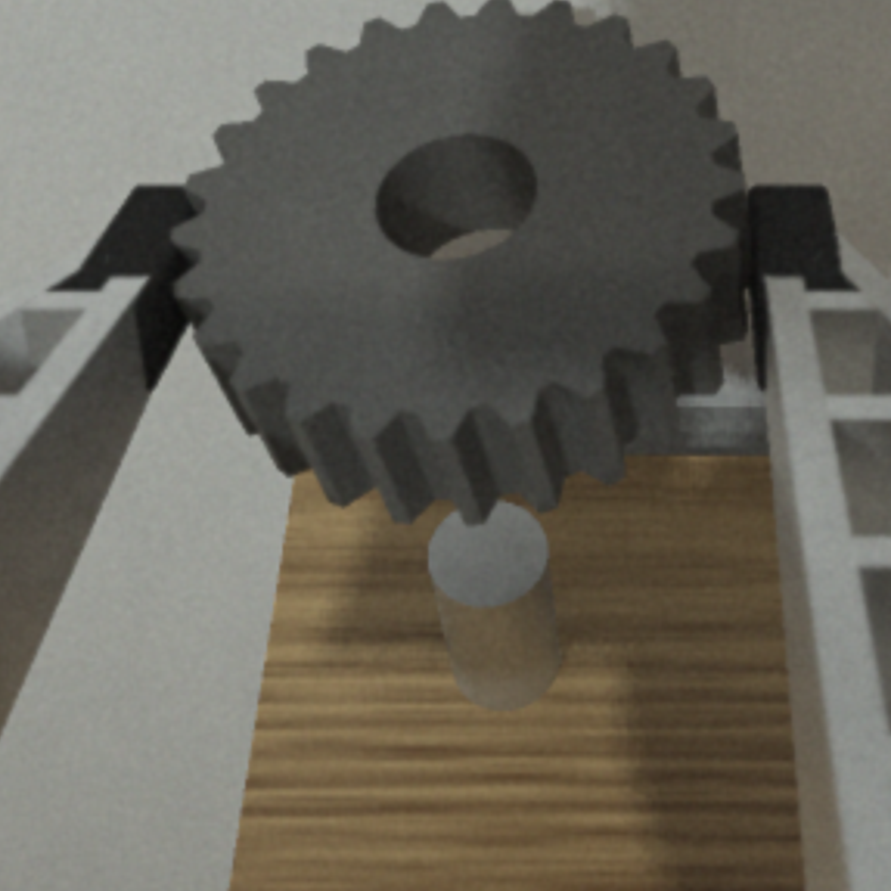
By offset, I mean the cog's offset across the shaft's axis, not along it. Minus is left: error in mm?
3.5 mm
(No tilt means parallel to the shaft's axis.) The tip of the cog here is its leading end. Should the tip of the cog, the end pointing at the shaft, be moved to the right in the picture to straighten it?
No
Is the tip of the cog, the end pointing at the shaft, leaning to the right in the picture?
Yes
